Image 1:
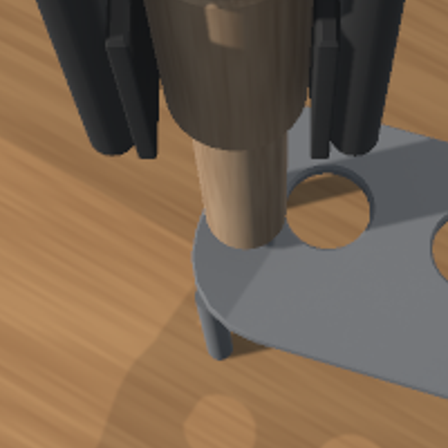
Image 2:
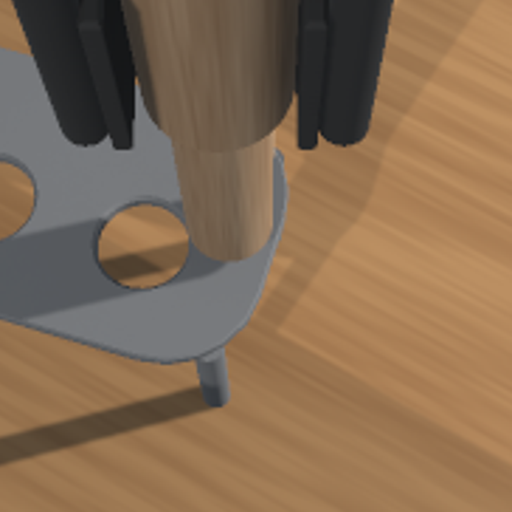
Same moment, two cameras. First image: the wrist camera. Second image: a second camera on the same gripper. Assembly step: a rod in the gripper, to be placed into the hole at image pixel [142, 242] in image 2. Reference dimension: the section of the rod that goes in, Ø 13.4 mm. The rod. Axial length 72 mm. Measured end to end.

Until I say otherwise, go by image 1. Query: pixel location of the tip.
[246, 211]
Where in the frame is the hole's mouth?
[328, 207]
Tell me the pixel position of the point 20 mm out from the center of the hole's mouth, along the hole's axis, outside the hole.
[334, 152]
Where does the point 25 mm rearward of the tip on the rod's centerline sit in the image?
[240, 142]
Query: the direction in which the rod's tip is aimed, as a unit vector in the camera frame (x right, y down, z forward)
[0.00, 0.25, 0.97]
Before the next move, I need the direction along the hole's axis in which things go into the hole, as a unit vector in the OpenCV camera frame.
[0.00, 0.26, 0.96]
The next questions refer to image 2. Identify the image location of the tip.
[229, 221]
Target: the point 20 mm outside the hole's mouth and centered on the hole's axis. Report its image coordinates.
[126, 188]
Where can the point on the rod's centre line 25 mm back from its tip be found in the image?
[223, 145]
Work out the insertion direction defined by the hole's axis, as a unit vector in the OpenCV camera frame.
[0.00, 0.26, 0.96]
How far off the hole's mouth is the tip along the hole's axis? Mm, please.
3 mm
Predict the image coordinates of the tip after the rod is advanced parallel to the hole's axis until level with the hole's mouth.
[230, 229]
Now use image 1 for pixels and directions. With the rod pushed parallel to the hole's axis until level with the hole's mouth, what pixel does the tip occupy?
[246, 219]
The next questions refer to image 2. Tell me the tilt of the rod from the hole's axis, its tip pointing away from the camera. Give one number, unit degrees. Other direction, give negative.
-1
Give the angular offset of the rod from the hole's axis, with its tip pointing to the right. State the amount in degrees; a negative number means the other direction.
0
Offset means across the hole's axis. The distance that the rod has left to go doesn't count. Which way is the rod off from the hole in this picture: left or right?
right
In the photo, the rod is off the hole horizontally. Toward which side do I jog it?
The left side
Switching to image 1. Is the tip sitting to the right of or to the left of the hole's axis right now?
Left
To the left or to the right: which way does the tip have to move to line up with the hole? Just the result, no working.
Right
